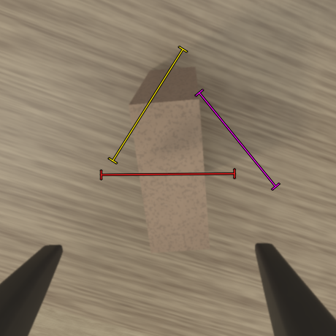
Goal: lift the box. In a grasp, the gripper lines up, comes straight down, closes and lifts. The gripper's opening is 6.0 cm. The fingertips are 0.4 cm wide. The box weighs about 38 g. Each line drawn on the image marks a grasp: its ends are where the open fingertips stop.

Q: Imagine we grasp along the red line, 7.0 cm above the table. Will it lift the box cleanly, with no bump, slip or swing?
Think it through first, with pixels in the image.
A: Open fingertips: [101, 174] and [234, 173]
Way in: clear.
The fingers overlap it by 1.2 cm from their tips.
Width at the pads: 2.6 cm
Once gripped, the pads press on it head-on.
Weight: about 38 g
Center of mass: [175, 148], 0.2 cm horizontally from the middle of where it's gripped
The pads can hold that.
Answer: Yes
